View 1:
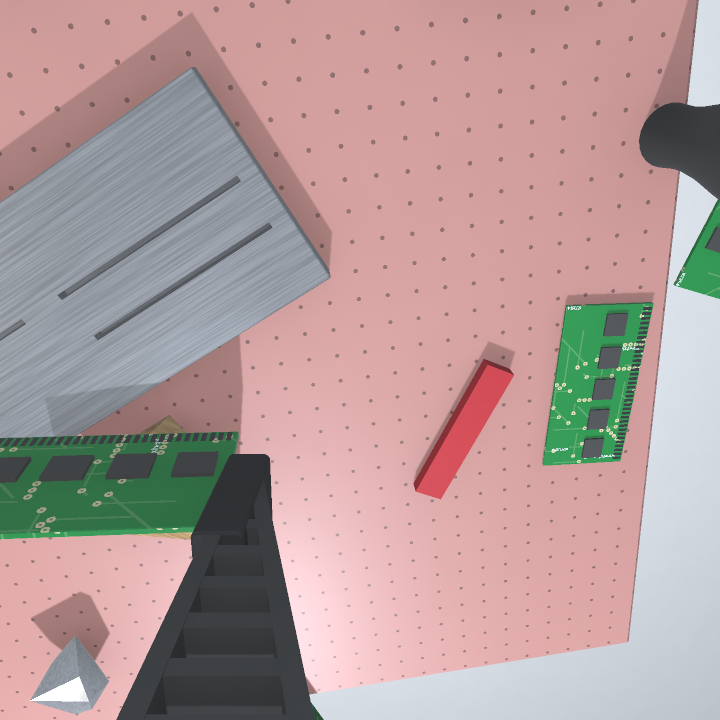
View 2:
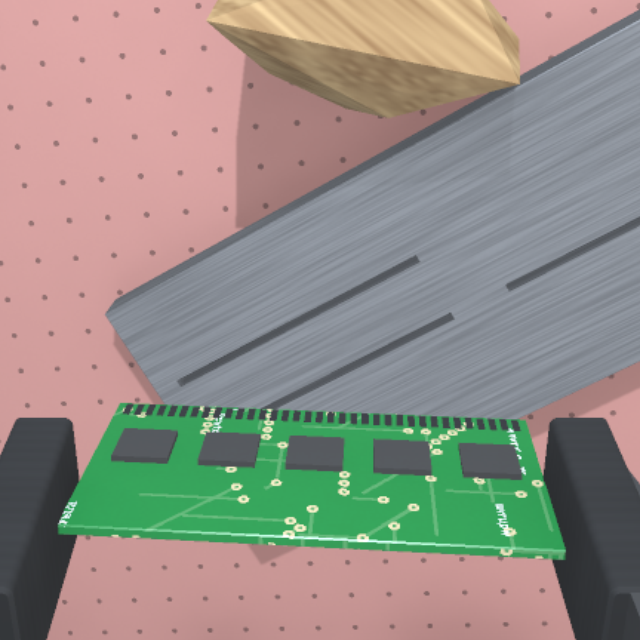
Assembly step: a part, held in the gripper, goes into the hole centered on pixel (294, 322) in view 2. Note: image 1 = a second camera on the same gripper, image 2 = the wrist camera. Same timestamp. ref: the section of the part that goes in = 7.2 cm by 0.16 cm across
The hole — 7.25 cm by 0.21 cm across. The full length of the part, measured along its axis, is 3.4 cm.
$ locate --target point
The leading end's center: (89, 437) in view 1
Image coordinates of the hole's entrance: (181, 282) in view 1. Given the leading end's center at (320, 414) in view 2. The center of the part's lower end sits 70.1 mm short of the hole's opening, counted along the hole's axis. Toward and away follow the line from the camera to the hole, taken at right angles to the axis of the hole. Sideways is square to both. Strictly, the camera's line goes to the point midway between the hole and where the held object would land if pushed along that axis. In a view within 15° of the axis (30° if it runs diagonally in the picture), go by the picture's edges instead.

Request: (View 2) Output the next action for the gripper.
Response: Turn the part 31.7° anticlockwise, as seen from its back end. Move the part 9.3 mm to the left and 18.5 mm away from the viewer. Then guide it straight in.
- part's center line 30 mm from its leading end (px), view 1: (40, 520)
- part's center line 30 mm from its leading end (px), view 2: (308, 522)
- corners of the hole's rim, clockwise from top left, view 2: (179, 378), (412, 256), (416, 263), (183, 385)
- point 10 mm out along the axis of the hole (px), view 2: (290, 340)
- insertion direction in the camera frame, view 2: [0.10, -0.21, 0.97]
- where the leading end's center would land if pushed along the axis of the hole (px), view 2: (344, 265)
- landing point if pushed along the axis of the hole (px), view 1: (149, 329)
